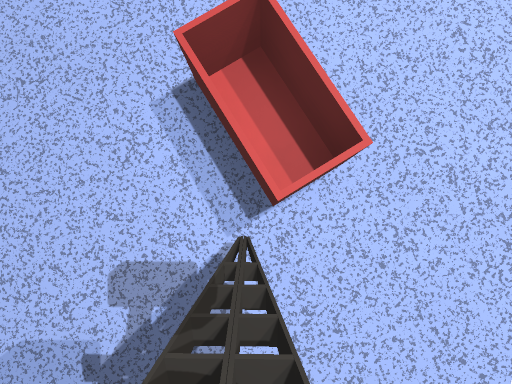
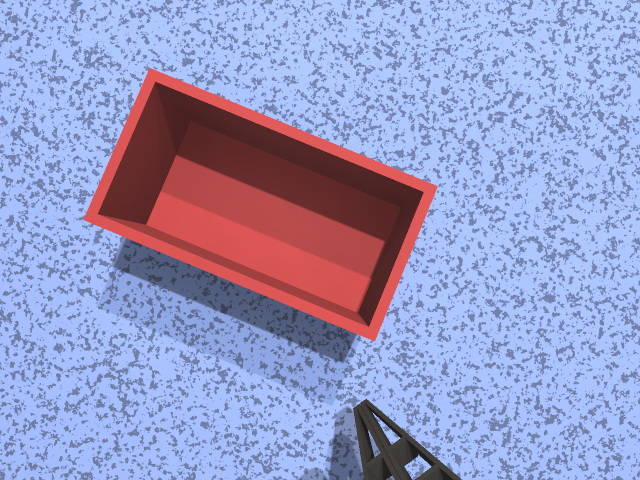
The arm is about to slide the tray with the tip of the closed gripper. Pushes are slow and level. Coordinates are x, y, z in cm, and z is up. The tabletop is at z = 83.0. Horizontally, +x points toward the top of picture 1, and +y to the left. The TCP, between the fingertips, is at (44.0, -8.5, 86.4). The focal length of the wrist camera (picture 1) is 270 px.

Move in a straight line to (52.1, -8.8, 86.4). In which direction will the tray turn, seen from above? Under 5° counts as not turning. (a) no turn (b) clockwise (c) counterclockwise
a

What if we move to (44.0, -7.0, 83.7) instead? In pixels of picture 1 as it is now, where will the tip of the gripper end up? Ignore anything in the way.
(225, 238)

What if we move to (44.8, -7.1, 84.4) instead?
(226, 226)

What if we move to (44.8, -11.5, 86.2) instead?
(292, 226)

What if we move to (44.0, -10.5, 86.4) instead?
(277, 240)
